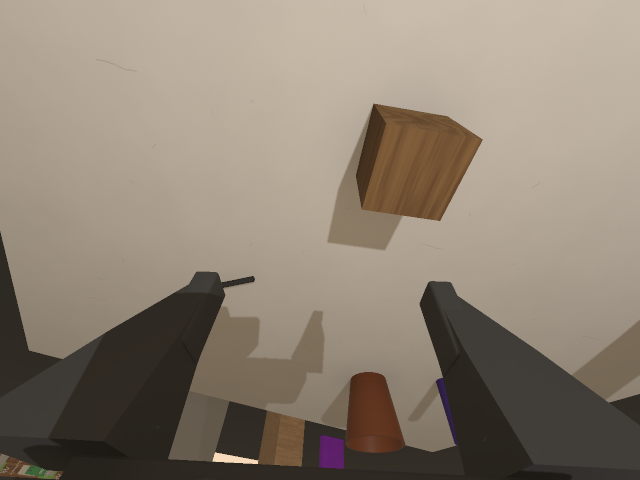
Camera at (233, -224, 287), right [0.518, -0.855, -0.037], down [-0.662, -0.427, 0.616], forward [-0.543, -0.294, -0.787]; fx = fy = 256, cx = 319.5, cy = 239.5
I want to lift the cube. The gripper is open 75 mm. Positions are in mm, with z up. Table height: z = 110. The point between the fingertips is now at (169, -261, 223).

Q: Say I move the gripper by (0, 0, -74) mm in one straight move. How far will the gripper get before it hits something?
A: About 66 mm

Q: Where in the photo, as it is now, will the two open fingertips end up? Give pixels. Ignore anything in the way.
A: (263, 192) and (388, 197)

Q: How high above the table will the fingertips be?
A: 39 mm
